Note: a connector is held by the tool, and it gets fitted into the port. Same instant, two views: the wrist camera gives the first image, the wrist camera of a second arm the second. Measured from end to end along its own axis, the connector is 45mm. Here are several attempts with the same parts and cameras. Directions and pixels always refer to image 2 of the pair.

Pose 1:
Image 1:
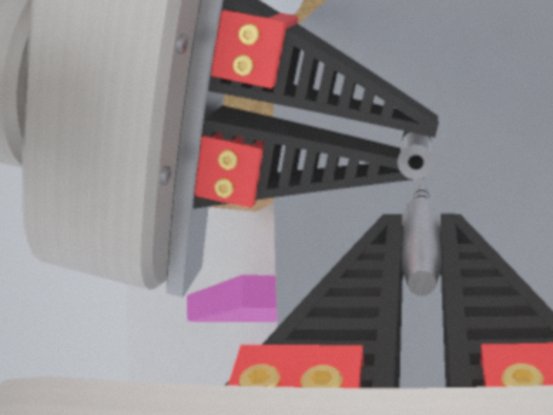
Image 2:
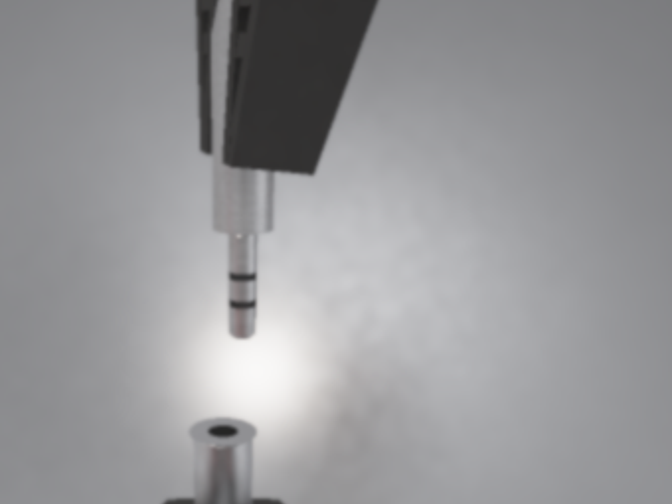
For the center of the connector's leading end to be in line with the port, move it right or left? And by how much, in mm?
left, 2.4 mm

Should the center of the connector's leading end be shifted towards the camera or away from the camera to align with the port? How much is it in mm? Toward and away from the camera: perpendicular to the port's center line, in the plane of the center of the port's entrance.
towards, 2.0 mm
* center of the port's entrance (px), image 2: (223, 431)
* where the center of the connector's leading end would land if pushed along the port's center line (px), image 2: (241, 425)

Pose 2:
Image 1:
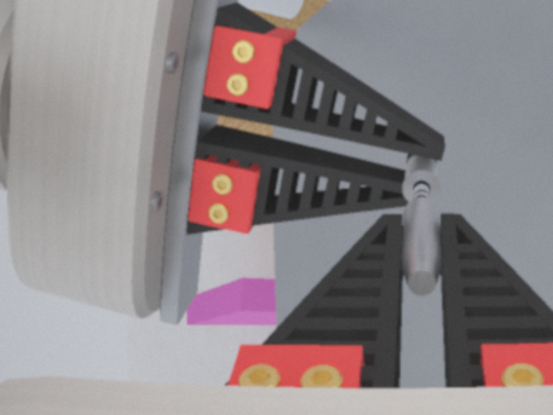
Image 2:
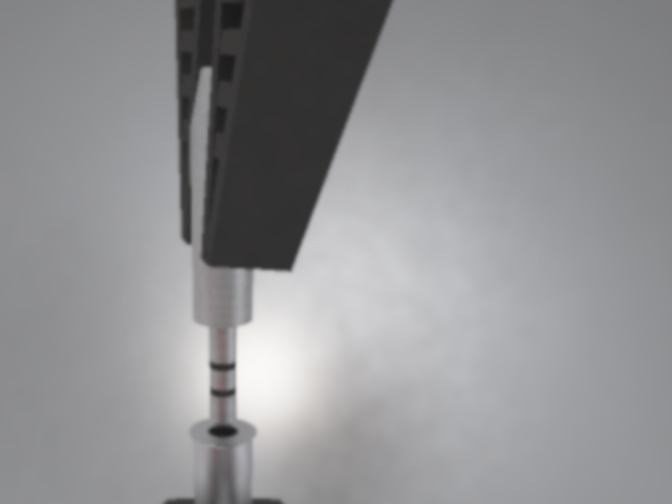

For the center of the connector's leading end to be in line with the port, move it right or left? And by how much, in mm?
0.0 mm

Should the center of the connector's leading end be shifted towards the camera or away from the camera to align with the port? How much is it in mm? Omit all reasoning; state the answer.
0.0 mm
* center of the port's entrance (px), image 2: (223, 431)
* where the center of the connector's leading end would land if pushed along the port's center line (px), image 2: (223, 431)

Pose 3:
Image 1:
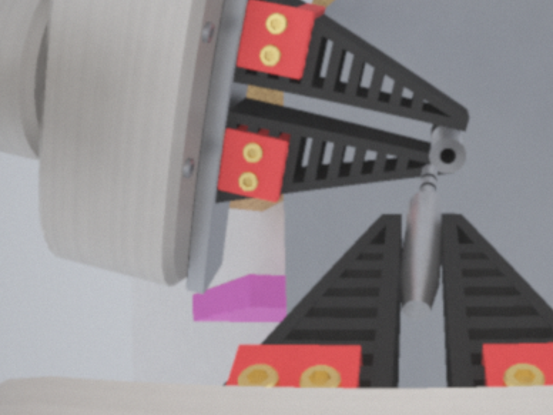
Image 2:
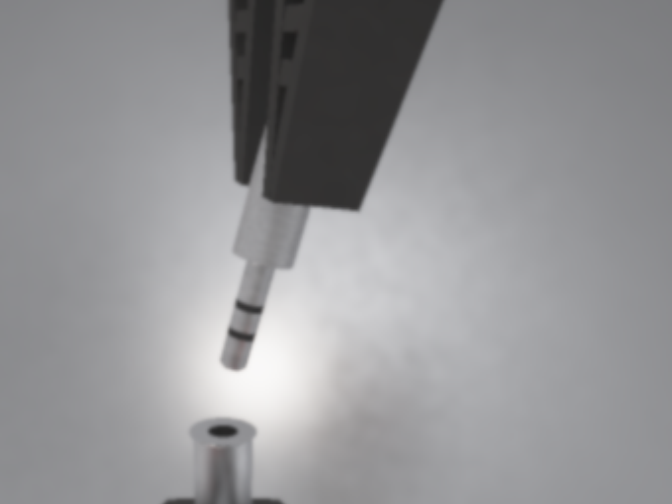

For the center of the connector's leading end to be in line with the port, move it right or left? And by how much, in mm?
left, 1.1 mm

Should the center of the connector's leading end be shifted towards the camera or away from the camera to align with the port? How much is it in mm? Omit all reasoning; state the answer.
away, 4.2 mm
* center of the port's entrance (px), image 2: (223, 431)
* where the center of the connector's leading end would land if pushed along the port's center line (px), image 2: (231, 445)

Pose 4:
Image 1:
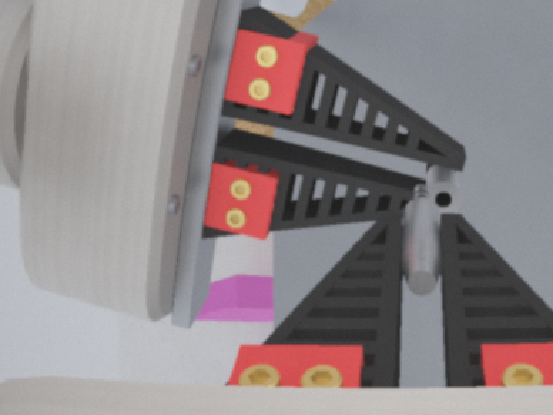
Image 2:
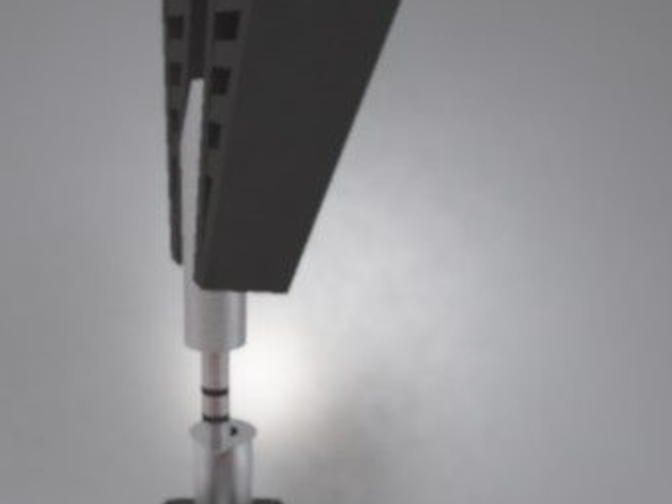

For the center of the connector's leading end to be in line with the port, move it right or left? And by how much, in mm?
right, 0.9 mm

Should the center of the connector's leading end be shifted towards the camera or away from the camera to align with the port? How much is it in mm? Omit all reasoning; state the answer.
away, 5.4 mm
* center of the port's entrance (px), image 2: (223, 431)
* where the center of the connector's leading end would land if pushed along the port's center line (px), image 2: (216, 450)

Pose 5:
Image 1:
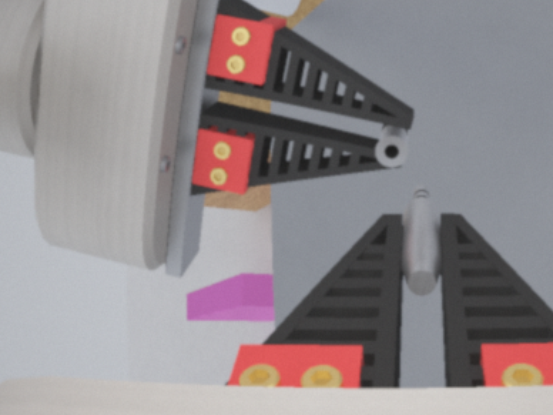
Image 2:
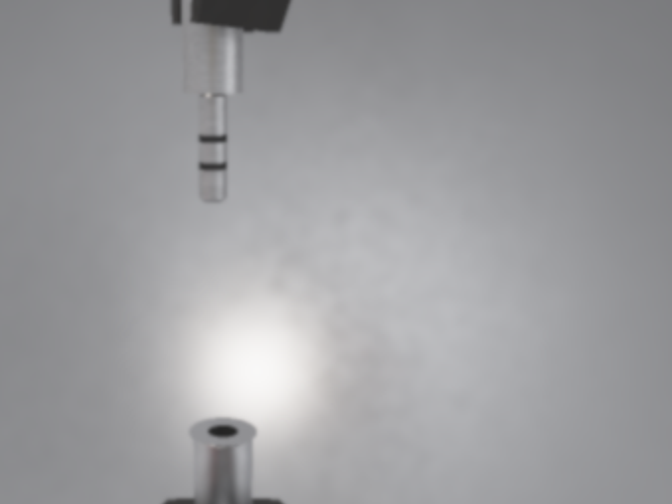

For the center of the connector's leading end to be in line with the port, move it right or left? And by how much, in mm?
right, 1.2 mm

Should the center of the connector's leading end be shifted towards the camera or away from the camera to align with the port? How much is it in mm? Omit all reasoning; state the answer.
towards, 8.0 mm
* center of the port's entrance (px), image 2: (223, 431)
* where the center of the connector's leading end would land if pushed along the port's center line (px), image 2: (214, 406)

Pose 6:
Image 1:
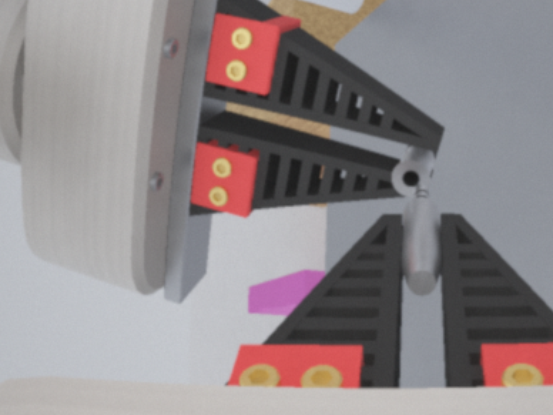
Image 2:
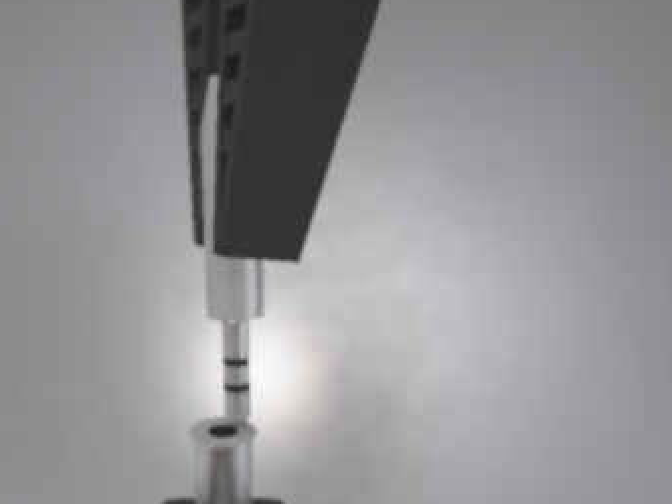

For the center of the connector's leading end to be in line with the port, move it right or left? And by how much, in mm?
left, 1.9 mm

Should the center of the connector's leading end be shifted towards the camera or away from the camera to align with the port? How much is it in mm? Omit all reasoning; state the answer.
towards, 3.1 mm
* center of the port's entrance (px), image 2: (223, 431)
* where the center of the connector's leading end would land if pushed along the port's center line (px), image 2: (237, 421)
